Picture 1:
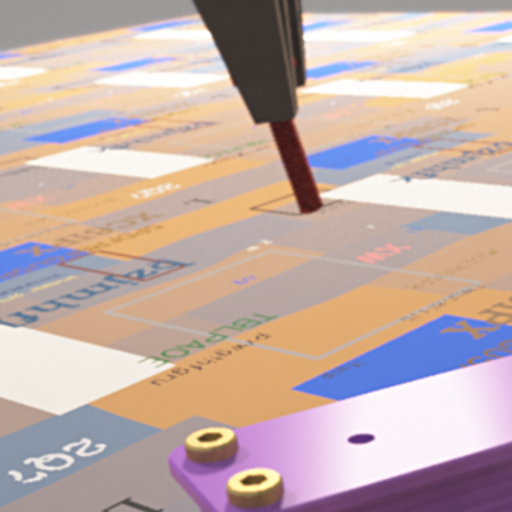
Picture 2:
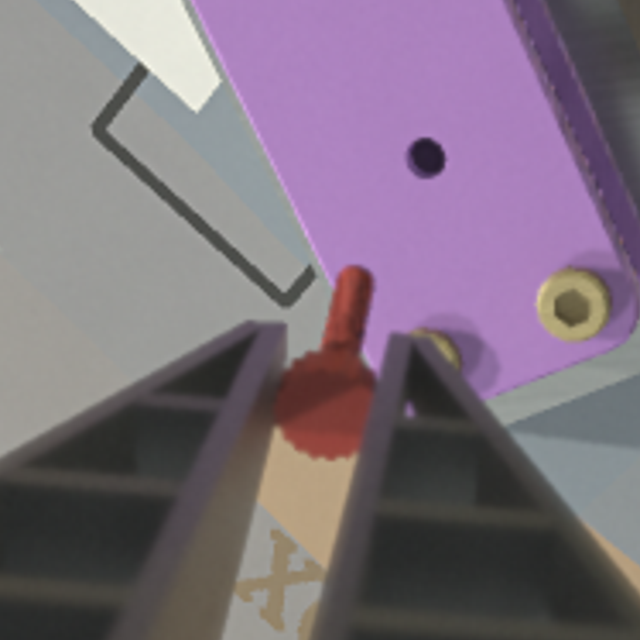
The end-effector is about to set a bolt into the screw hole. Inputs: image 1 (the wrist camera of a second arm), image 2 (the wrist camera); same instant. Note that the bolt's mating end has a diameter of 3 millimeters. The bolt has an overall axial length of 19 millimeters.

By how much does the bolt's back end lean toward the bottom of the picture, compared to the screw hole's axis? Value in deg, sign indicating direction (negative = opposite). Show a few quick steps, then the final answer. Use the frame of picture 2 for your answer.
Tip at [355, 281]
10 mm back along its center line: [341, 348]
If it were straight, that would be at [316, 320]
The difference has a component of 28.3 px toward the bottom of the picture
At about 13.76 px/mm, that's 28.3 / 13.76 = 2.1 mm
Its back end leans asin(2.1 / 10) = 12° that way, so its tip points toward the top of the picture
So: 12

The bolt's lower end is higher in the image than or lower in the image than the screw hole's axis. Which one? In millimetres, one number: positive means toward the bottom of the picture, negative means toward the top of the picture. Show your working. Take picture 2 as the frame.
Tip at [355, 281], screw hole at [425, 158]
Gap along the axis ≈ 30.0 mm
Pushed straight in, it lands at [448, 190]
Its miss has a component of 30.8 px toward the bottom of the picture
Scale that way ≈ 11.16 px/mm
Offset = 30.8 / 11.16 = 2.8 mm
So: 2.8

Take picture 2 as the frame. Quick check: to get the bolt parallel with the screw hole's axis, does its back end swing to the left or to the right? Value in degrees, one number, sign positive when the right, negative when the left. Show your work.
Tip at [355, 281]
10 mm back along its center line: [341, 348]
If it were straight, that would be at [316, 320]
The difference has a component of 22.4 px to the right
At about 13.77 px/mm, that's 22.4 / 13.77 = 1.6 mm
Its back end leans asin(1.6 / 10) = 9° that way, so its tip points to the left
So: -9
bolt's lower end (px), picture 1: [311, 208]
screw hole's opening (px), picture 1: [361, 438]
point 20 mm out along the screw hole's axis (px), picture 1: [345, 285]
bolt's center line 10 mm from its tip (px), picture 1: [282, 127]
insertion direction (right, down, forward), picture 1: [0.09, 0.90, 0.43]
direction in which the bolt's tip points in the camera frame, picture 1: [0.29, 0.78, 0.56]
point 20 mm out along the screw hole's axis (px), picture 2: [365, 211]
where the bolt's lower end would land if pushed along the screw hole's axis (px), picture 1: [339, 447]
